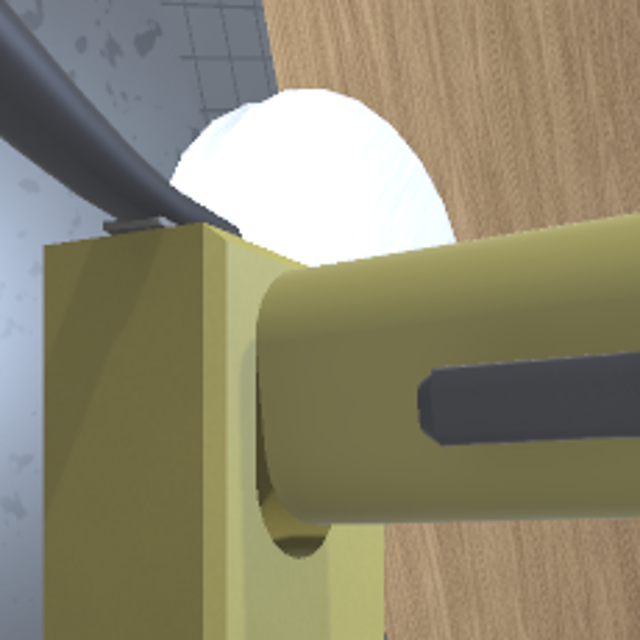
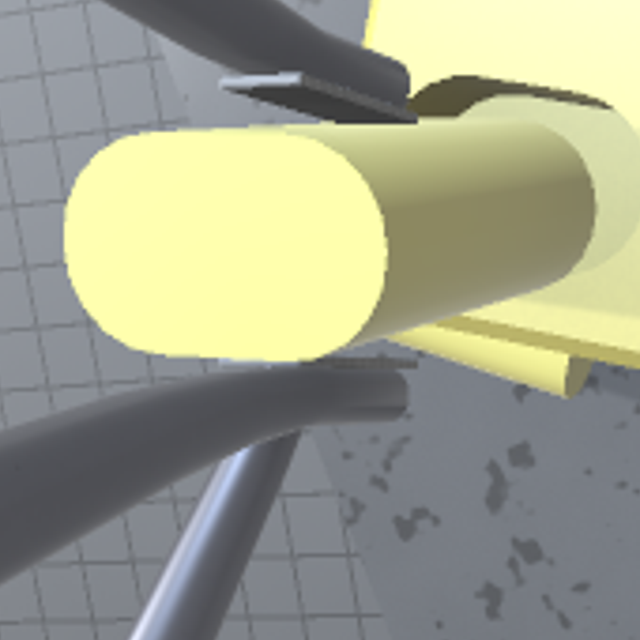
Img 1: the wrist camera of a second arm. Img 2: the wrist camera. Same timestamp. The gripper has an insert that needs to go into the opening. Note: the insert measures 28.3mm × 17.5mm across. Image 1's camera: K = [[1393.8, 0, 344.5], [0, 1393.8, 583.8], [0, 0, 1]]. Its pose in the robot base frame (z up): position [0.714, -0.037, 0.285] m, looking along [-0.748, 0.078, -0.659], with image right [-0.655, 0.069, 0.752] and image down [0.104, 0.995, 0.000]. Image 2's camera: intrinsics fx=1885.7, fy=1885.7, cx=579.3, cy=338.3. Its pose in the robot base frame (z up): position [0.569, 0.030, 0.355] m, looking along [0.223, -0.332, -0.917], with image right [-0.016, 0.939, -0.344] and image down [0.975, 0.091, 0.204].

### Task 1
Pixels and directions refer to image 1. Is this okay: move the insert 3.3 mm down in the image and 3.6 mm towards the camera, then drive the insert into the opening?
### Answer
Not yet. That move goes the wrong way. Swing the insert's rear end 8.9° away from the camera, pivoting on its tip. Twist it 8.4° clockwise, as seen from its rear end. Move the insert 3.3 mm down in the image and 3.6 mm away from the camera. Then guide it straight in.
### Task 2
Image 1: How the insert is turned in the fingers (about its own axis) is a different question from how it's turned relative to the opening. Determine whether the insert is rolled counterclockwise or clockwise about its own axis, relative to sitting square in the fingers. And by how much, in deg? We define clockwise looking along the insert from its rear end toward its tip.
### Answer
clockwise, 3.0°
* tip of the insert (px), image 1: [311, 398]
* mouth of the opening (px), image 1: [298, 429]
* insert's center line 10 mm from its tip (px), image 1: [384, 391]
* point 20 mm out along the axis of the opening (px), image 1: [459, 419]
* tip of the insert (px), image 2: [464, 205]
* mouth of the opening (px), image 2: [510, 174]
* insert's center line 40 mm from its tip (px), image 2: [276, 236]
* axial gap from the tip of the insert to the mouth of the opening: 3.9 mm
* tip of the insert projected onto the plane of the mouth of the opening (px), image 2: [478, 208]
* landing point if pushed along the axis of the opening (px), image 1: [280, 400]
